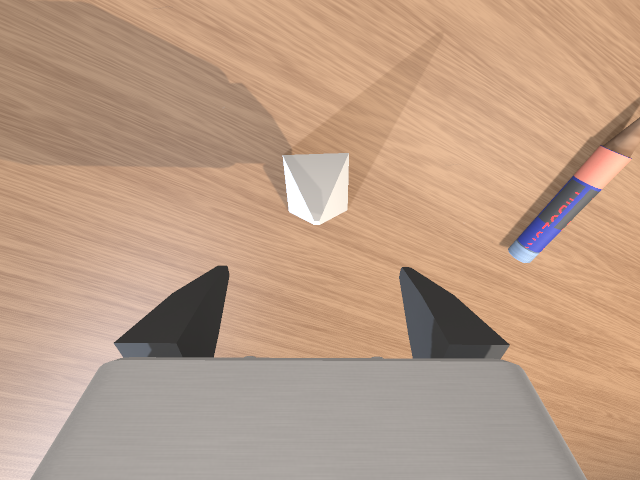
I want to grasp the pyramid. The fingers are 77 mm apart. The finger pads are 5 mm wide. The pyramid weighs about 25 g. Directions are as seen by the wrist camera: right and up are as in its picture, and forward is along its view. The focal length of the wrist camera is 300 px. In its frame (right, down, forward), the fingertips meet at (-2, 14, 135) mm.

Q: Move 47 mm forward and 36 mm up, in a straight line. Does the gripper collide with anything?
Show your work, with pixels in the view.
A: Path of the gripper's tip: (314, 270) to (315, 204)
Height above the table: 82 mm to 23 mm
Nothing is in the way.
Answer: No.
